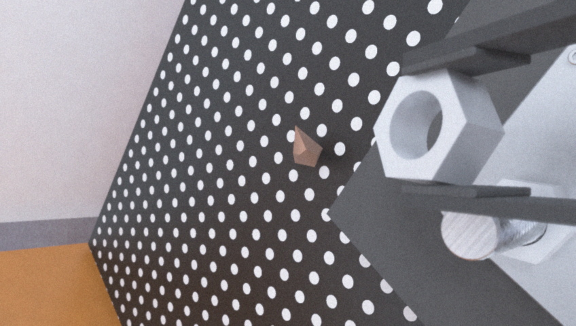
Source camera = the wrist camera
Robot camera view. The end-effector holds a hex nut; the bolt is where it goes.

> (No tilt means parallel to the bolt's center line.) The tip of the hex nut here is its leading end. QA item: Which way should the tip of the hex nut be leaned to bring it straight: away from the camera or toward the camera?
The tip should be leaned 15.5° away from the camera.
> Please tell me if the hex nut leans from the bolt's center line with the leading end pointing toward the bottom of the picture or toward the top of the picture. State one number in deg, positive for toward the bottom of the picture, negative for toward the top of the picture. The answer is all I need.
+8.2
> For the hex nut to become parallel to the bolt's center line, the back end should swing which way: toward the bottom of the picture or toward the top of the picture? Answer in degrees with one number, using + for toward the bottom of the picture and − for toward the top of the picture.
+8.2
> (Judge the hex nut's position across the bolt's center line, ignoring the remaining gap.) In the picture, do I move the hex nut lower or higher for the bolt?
Move it lower in the picture.
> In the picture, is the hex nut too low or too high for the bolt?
It's too high in the picture.
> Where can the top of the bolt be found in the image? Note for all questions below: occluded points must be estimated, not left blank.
(468, 231)
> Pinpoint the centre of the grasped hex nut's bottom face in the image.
(452, 135)
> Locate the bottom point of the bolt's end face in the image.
(469, 258)
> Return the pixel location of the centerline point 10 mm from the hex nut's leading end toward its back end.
(424, 128)
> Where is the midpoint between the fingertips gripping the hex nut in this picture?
(427, 131)
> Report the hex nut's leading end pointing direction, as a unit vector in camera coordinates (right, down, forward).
[0.86, 0.15, 0.49]
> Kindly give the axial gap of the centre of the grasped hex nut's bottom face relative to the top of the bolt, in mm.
7.5
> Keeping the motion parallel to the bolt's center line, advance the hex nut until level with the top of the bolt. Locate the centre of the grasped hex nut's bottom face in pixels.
(464, 137)
